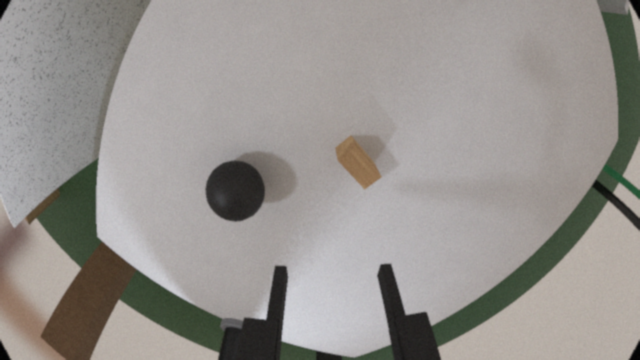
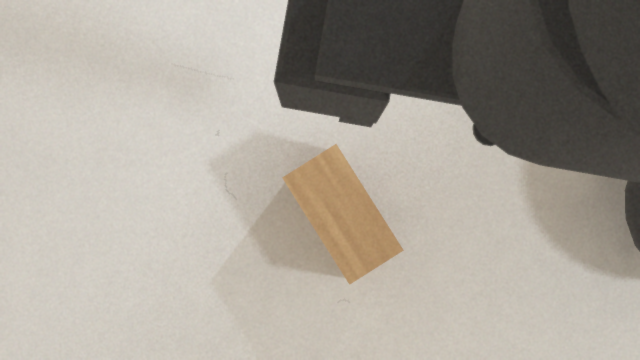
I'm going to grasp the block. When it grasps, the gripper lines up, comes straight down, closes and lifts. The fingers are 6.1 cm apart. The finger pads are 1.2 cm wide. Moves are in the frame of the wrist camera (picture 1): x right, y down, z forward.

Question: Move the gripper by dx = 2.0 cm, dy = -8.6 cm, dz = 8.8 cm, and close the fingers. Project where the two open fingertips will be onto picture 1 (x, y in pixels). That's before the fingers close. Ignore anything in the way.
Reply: (318, 154) and (376, 154)

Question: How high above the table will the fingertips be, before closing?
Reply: 1.3 cm

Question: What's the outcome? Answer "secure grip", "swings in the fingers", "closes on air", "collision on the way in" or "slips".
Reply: secure grip

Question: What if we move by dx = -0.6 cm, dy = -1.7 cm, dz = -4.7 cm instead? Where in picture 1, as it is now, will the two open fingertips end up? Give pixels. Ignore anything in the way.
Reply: (260, 274) and (393, 272)

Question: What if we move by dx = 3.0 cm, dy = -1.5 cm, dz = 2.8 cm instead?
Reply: (331, 238) and (405, 235)
